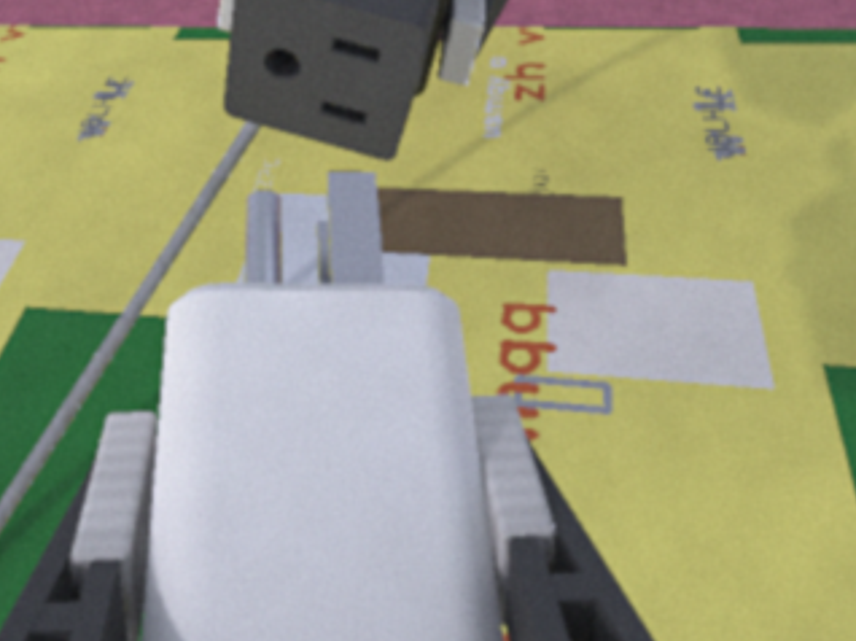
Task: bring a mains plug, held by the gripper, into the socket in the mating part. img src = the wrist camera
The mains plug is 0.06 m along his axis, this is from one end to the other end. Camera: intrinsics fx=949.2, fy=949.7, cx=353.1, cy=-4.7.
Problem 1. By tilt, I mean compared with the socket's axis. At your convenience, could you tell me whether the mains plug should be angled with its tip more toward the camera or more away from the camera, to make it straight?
Away
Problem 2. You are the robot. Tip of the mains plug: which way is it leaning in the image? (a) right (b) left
b
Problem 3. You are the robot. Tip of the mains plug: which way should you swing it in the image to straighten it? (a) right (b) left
a
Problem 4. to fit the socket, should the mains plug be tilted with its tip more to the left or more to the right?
right
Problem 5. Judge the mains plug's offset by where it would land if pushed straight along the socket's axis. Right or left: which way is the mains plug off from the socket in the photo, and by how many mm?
Right, 6 mm
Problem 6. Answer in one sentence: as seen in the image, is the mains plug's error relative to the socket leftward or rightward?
Its error is rightward.
